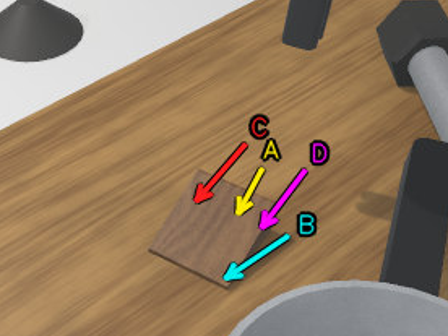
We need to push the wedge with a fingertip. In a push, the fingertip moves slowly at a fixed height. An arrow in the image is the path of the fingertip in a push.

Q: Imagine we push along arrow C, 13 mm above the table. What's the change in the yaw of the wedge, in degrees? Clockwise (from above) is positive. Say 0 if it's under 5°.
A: -30
